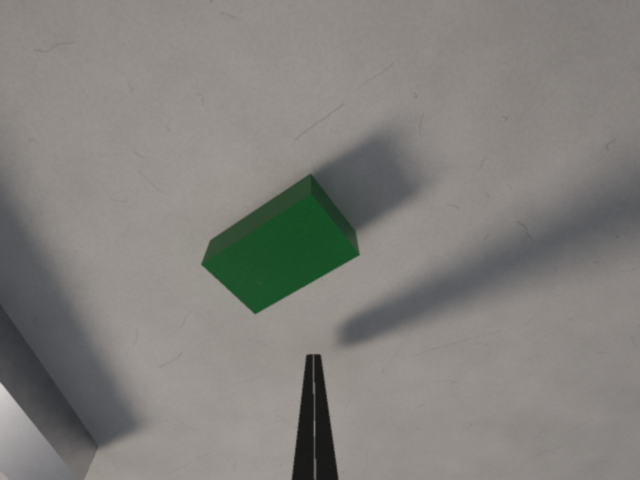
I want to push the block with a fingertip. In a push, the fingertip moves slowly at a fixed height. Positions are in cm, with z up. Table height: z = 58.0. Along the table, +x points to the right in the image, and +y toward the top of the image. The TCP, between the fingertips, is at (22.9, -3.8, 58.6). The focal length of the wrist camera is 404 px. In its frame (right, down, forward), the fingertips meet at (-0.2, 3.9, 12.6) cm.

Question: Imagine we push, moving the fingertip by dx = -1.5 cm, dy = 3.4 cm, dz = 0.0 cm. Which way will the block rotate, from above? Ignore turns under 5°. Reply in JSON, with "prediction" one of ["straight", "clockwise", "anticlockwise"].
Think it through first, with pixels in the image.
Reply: The push goes from (313, 364) to (255, 280).
In the image, it goes mostly up.
The center of mass is at (281, 247).
The push's line passes left of the center of mass.
Pushing up, left of the center of mass, turns it clockwise.
Answer: {"prediction": "clockwise"}
